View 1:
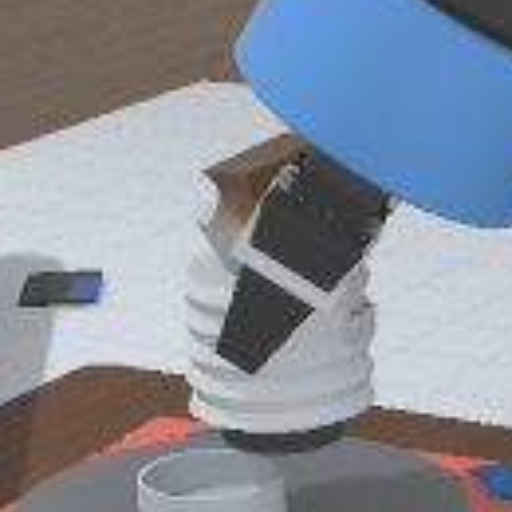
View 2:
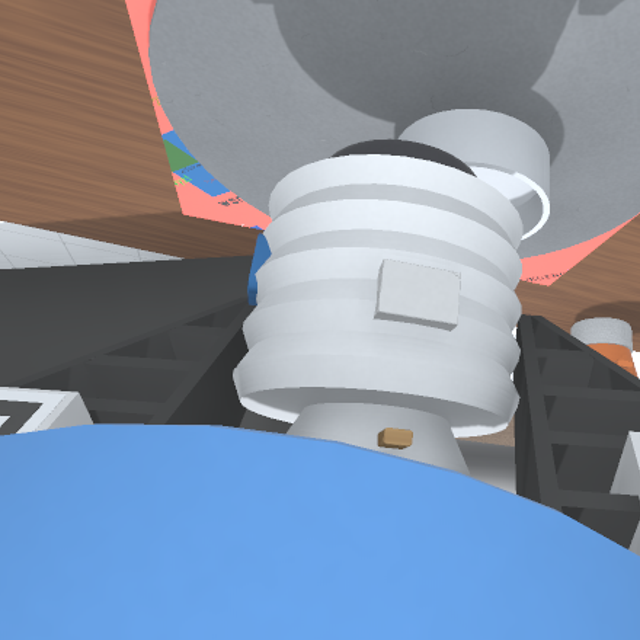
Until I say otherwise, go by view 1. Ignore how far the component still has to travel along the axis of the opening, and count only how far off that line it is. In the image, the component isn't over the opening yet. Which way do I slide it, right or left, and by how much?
Left, 16.4 mm

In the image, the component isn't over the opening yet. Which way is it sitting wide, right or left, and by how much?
Right, 16.4 mm

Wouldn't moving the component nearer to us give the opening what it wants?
Yes
